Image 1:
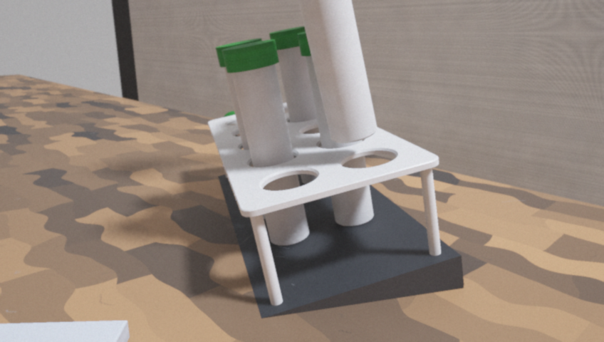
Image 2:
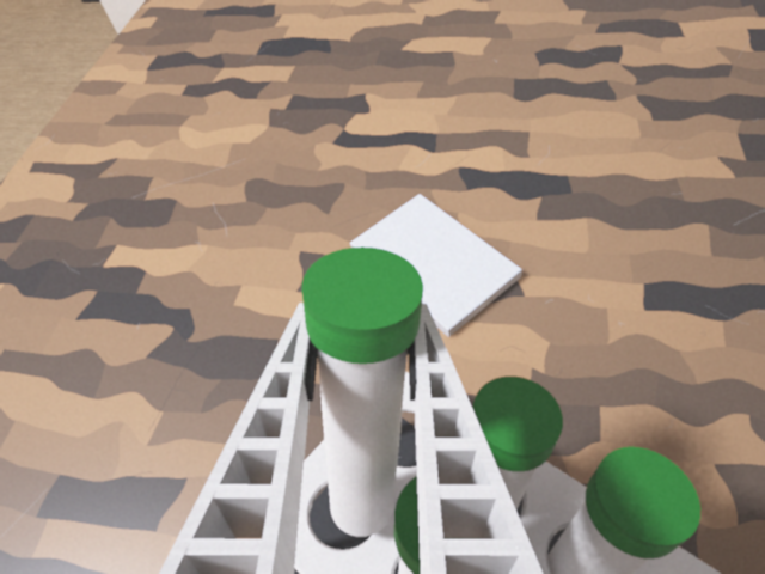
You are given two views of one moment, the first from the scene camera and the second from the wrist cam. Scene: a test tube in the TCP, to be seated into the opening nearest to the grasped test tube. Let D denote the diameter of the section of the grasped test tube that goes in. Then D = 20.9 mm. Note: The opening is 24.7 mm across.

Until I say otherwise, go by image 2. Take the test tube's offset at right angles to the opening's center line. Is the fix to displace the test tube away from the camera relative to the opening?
Yes
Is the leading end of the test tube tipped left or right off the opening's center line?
Left
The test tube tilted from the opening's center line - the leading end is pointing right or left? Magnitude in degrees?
Left, 2.1°
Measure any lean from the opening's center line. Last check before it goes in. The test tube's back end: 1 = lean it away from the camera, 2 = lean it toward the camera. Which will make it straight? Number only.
2
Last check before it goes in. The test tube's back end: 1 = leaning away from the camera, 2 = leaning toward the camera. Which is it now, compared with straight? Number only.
1
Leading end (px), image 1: [354, 135]
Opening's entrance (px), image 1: [368, 157]
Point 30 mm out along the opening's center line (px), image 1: [358, 91]
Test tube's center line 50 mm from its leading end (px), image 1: [329, 22]
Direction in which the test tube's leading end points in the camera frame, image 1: [0.24, 0.91, 0.34]
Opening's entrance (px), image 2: [344, 511]
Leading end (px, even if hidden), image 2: [362, 505]
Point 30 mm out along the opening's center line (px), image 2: [339, 474]
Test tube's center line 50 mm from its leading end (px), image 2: [362, 422]
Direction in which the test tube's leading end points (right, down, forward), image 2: [-0.03, 0.73, 0.68]
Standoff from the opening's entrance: 10 mm
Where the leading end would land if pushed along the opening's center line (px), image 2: [362, 516]
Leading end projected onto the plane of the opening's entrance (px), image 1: [357, 155]
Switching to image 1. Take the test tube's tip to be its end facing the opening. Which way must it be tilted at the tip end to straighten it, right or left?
left
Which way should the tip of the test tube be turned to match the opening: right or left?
Left
